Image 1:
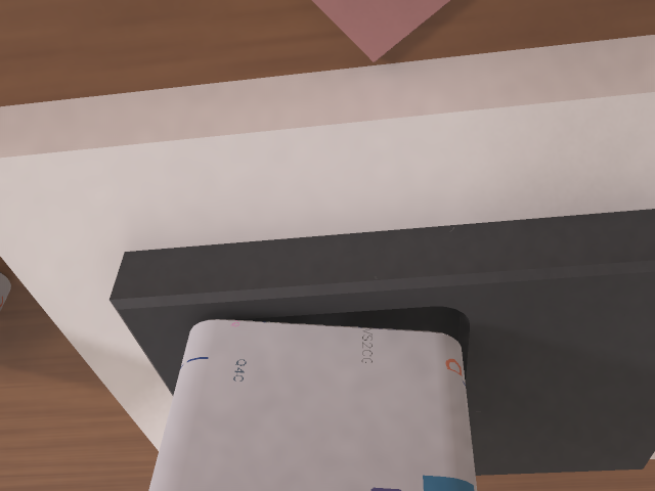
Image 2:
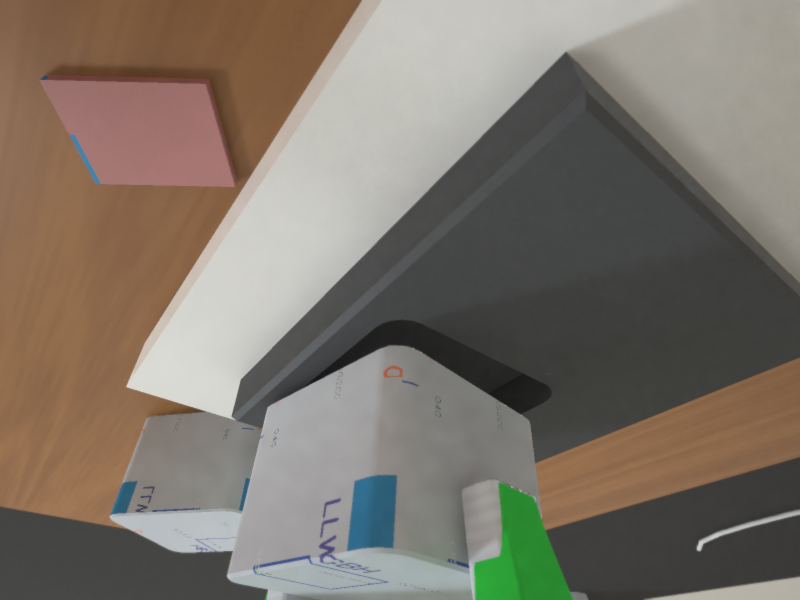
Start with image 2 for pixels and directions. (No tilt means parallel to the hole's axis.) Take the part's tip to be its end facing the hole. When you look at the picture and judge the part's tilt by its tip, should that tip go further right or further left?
The tip should go further left.

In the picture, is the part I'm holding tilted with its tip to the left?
No

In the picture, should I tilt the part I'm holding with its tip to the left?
Yes

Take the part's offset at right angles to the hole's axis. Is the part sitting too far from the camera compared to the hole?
Yes

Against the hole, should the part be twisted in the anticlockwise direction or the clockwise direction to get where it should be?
anticlockwise

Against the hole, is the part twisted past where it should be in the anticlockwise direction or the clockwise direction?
clockwise

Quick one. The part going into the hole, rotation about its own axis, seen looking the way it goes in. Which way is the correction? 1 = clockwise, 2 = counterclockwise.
2

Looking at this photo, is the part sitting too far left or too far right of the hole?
It's sitting too far left.

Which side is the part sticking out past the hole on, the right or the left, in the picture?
left
